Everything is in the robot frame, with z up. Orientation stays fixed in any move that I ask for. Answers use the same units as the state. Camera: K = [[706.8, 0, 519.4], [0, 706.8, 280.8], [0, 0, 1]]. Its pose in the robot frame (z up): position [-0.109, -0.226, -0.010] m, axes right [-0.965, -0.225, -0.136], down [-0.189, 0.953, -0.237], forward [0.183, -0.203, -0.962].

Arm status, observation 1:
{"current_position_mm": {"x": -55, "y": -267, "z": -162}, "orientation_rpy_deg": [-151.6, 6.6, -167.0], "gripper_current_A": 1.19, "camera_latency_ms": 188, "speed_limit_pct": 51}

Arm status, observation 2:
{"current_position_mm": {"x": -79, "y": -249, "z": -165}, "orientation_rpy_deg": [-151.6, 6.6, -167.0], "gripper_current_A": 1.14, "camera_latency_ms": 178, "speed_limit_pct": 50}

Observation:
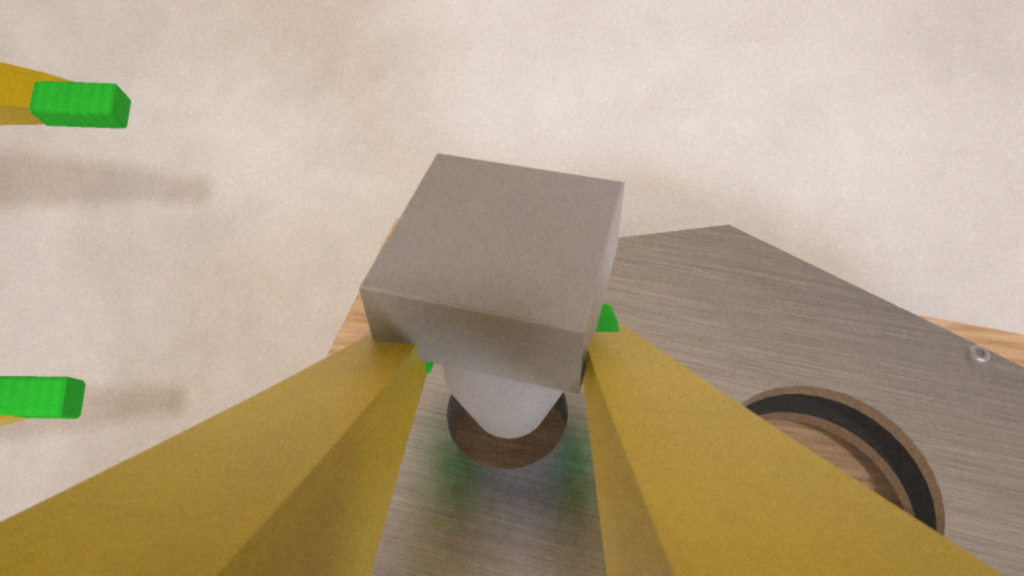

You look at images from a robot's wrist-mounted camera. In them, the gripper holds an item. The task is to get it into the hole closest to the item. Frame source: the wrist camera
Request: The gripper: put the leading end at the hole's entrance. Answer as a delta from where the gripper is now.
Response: {"x": 0, "y": 1, "z": -1}
